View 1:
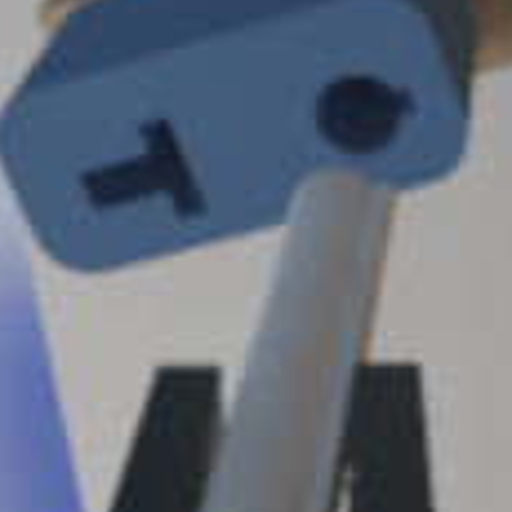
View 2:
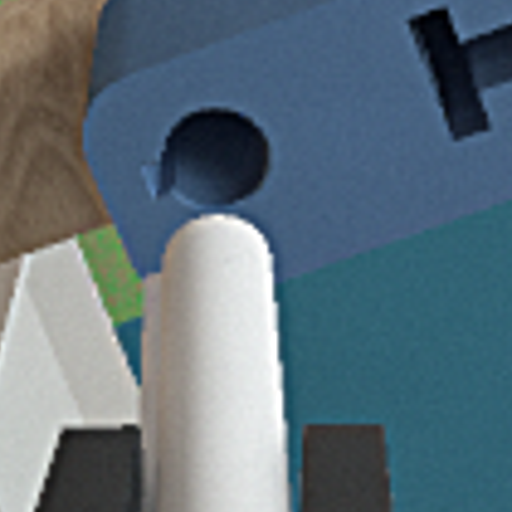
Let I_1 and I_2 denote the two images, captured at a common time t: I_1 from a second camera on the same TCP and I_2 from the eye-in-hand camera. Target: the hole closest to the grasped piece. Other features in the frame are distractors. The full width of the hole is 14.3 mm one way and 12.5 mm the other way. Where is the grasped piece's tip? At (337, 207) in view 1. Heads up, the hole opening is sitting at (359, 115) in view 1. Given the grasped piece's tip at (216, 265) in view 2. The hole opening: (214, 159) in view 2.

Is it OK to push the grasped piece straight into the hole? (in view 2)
Yes. It's lined up and straight, so guide it straight in.
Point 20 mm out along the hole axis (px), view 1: (343, 183)
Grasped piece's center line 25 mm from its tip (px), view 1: (310, 316)
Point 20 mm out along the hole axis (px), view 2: (216, 234)
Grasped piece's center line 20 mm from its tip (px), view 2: (219, 360)
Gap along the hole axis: 2.68 cm
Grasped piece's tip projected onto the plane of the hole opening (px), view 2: (214, 160)
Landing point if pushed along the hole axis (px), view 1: (359, 114)
